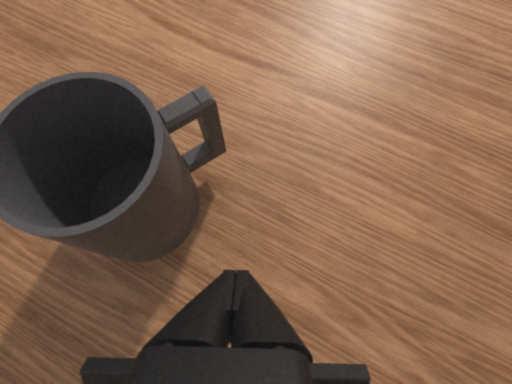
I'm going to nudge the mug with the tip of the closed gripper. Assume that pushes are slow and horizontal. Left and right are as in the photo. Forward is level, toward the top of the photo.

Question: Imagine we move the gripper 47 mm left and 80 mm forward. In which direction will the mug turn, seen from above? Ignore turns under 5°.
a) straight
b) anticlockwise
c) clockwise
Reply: b

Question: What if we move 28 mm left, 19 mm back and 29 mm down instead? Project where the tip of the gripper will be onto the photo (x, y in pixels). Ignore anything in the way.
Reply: (186, 325)

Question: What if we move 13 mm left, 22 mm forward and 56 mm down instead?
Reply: (222, 254)

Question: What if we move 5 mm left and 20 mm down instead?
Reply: (229, 286)

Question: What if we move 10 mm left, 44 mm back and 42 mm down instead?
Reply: (221, 372)

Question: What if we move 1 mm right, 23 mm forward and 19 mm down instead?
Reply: (241, 243)

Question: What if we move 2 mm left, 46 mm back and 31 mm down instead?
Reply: (235, 380)

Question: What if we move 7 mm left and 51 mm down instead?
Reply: (230, 288)

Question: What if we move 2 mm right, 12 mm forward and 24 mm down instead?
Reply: (243, 265)
